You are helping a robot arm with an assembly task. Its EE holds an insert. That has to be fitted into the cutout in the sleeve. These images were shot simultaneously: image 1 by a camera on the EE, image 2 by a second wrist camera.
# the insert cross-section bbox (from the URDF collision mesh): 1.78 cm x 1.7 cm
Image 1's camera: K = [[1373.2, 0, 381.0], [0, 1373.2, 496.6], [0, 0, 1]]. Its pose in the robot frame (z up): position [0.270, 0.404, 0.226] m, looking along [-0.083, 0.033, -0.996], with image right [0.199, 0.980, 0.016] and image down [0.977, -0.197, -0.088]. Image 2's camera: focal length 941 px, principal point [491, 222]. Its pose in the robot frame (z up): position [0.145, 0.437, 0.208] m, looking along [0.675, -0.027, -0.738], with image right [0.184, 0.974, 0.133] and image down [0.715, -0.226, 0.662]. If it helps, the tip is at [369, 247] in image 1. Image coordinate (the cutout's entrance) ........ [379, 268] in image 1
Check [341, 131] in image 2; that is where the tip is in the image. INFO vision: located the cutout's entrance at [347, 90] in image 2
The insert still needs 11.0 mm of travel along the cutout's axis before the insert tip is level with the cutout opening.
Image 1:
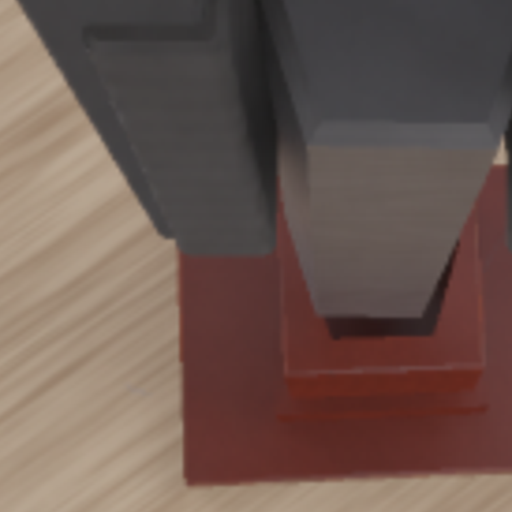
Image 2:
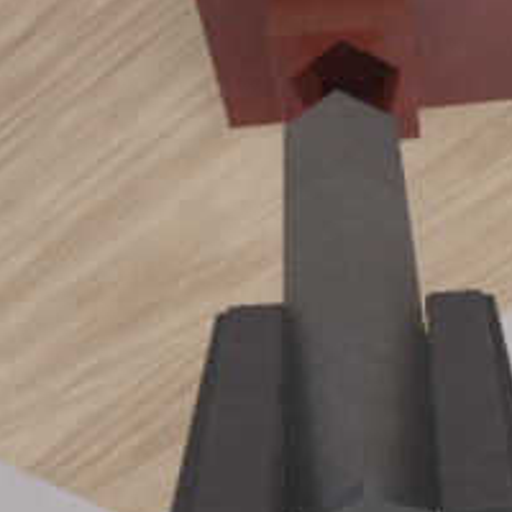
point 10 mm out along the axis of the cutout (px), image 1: [381, 244]
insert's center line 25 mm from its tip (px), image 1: [377, 191]
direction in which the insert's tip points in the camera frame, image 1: [-0.04, 0.01, 1.00]
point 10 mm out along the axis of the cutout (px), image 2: [349, 125]
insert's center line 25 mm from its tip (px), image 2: [349, 245]
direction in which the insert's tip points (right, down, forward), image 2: [-0.16, -0.71, 0.68]
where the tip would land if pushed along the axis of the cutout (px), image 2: [340, 93]
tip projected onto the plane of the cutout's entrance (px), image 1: [368, 272]
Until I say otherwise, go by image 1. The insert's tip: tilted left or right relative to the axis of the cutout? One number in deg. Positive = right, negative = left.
-1
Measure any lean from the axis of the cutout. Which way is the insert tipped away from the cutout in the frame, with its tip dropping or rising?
rising
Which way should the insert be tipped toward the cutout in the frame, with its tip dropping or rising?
dropping
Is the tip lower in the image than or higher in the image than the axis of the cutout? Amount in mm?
0.6 mm lower
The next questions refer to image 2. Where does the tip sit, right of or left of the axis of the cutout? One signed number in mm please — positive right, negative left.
-1.3
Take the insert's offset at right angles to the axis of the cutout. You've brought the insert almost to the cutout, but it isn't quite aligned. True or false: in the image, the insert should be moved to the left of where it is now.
False
